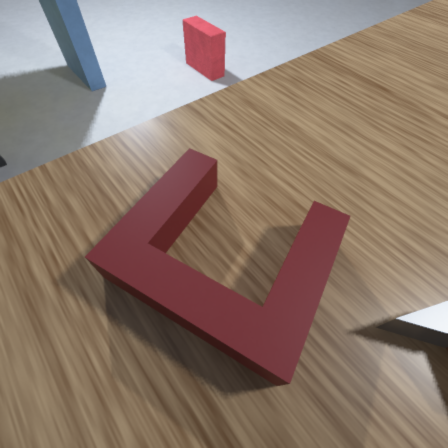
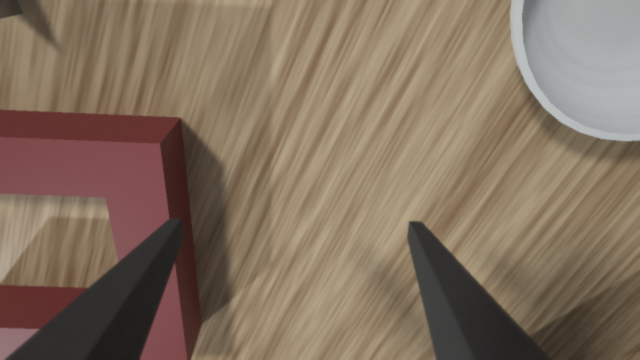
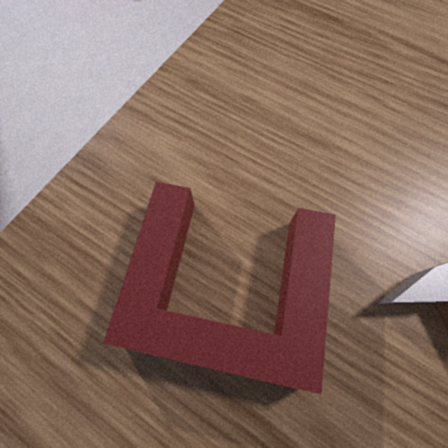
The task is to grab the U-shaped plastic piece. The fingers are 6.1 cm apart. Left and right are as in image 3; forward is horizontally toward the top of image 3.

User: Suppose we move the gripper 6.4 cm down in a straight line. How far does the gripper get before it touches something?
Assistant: All the way
